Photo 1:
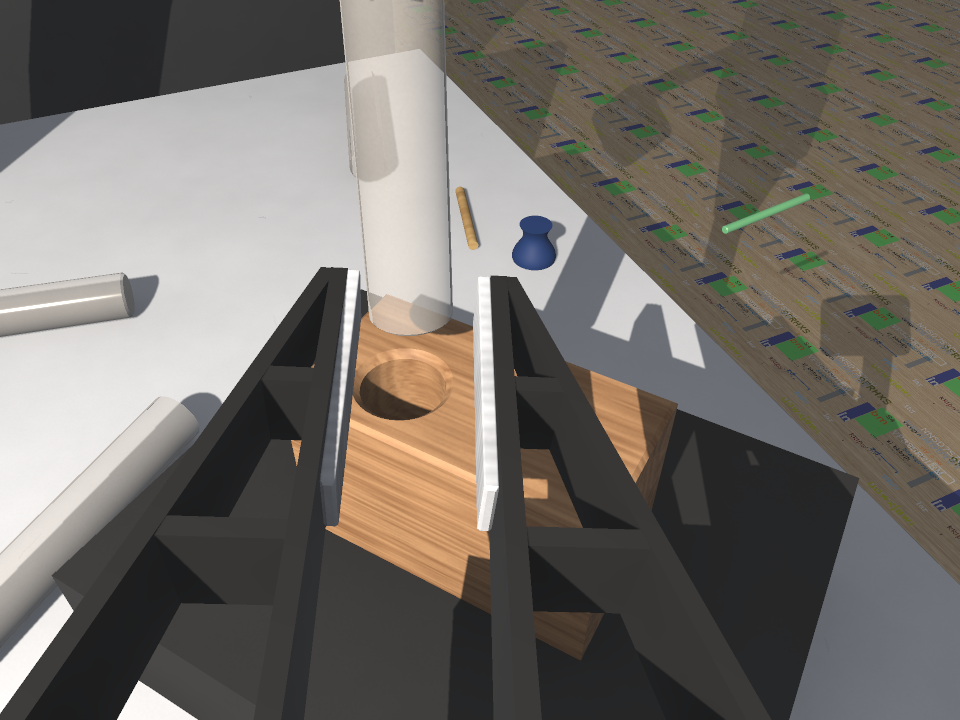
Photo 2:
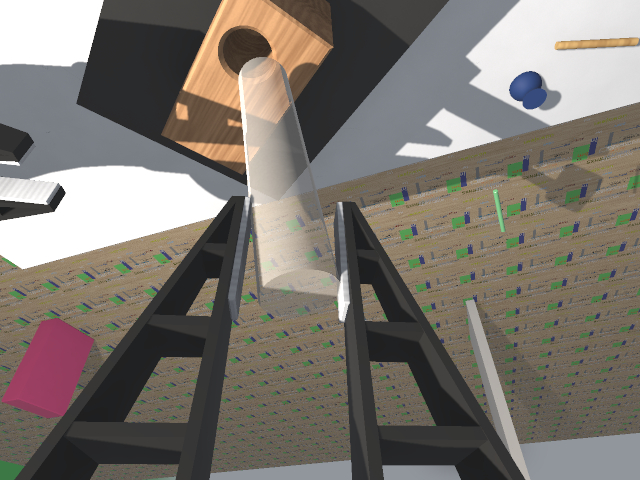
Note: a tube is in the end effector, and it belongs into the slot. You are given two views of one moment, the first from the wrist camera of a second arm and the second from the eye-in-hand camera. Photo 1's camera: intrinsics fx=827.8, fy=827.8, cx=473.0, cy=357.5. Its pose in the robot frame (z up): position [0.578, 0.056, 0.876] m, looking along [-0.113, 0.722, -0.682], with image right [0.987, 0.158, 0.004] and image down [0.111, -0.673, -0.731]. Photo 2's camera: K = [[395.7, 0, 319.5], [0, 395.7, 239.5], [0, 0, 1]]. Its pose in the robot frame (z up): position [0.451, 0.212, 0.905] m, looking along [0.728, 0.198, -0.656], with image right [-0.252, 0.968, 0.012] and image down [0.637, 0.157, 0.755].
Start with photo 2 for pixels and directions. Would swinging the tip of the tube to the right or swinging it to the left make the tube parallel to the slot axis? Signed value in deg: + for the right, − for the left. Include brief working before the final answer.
Tip at (263, 80)
50 mm back along its center line: (275, 149)
If it were straight, that would be at (251, 150)
The difference has a component of 22.8 px to the right
At about 2.91 px/mm, that's 22.8 / 2.91 = 7.8 mm
Its tail end leans asin(7.8 / 50) = 9° that way, so its tip points to the left
So: 9
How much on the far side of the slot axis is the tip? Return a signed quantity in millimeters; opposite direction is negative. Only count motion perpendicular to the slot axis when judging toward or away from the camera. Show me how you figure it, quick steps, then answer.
Photo 2: tip at (263, 80), slot at (247, 56)
Photo 1: tip at (411, 316), slot at (402, 382)
Let g be the gap along the axis, d the offset away from photo 2's camera, and s the offset to the right in photo 2
s ≈ 8.6 mm
In photo 2 it looks 7.0 mm out along the axis: 0.43 g + 0.9 d - 0.05 s = 7.0
In photo 1 it looks 16.6 mm out along the axis: 0.71 g - 0.23 d + 0.66 s = 16.6
Solving: g = 15.6 mm, d = 0.8 mm
So: 0.8
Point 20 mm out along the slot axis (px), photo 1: (398, 323)
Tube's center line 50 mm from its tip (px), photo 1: (399, 119)
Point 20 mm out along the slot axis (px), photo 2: (242, 78)
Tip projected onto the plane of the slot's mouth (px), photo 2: (266, 63)
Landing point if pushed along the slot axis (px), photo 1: (414, 360)
